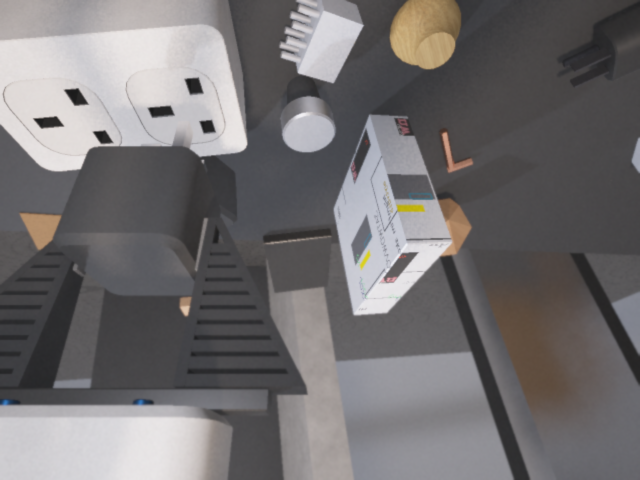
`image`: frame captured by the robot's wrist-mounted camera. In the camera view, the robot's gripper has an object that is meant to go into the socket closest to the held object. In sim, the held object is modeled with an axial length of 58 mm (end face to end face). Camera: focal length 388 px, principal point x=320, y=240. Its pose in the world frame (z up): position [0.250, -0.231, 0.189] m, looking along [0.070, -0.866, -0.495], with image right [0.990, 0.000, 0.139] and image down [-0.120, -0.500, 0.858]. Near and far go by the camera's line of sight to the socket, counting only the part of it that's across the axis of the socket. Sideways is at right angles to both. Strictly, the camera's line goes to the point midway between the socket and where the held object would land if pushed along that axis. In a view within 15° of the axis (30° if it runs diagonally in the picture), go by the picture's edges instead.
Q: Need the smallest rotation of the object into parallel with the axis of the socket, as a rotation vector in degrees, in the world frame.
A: [0, 8, 0]

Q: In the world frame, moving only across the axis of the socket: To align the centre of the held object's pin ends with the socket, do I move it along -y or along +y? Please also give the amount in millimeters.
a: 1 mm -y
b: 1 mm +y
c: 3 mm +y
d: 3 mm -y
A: c

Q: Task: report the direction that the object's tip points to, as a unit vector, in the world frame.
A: [0.14, 0.00, -0.99]

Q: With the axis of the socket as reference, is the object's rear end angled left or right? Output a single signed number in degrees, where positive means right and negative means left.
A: -8

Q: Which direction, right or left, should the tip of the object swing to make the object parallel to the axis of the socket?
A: Left

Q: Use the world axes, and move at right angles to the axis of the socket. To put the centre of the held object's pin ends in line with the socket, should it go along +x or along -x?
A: +x

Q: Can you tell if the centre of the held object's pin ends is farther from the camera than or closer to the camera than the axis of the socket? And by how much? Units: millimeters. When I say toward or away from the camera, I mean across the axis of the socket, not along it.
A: Farther, 4 mm

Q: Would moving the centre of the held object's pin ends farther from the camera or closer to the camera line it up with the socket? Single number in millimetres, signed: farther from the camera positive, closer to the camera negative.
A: -4

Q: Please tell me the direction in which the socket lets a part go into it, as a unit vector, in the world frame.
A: [0.00, 0.00, -1.00]

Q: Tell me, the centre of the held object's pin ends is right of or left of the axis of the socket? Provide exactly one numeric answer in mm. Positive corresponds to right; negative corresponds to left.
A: -2

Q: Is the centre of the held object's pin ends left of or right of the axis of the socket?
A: Left

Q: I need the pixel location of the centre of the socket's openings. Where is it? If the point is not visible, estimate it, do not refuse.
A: x=179, y=110

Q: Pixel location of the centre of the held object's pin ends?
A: x=171, y=146

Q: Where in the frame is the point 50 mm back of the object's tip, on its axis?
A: x=143, y=252

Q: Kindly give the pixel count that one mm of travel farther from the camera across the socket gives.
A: 1.8

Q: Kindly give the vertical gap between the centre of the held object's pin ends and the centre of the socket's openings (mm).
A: 18 mm

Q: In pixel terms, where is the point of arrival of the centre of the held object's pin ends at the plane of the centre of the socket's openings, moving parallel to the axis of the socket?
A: x=173, y=116
